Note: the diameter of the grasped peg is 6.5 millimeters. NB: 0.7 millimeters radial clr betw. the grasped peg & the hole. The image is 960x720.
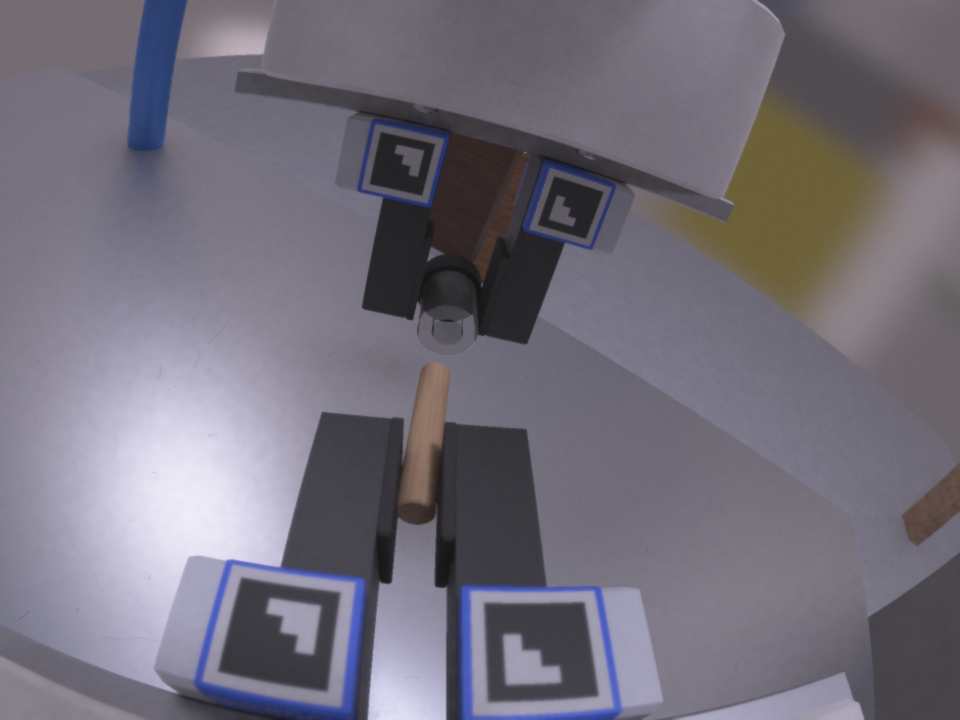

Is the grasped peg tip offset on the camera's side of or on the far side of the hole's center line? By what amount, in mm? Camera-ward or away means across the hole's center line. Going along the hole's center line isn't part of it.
2.1 mm to the camera's side

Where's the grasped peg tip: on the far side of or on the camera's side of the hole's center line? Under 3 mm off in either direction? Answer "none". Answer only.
none

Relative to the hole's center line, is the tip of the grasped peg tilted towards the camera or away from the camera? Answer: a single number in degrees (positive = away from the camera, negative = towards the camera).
+4

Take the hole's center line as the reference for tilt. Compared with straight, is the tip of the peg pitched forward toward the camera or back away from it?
The tip is pitched back away from the camera.

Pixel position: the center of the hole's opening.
(447, 332)

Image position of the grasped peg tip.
(435, 373)

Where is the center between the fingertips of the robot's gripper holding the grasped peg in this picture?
(422, 449)

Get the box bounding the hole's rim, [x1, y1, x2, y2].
[431, 319, 463, 345]

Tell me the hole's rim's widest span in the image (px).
31

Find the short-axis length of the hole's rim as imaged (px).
26

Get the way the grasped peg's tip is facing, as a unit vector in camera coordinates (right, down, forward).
[0.02, -0.56, 0.83]

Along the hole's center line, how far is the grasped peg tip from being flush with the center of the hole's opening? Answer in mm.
18.9 mm

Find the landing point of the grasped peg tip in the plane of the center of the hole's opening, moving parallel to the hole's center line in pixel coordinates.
(438, 324)

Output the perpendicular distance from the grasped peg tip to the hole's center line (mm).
3.1
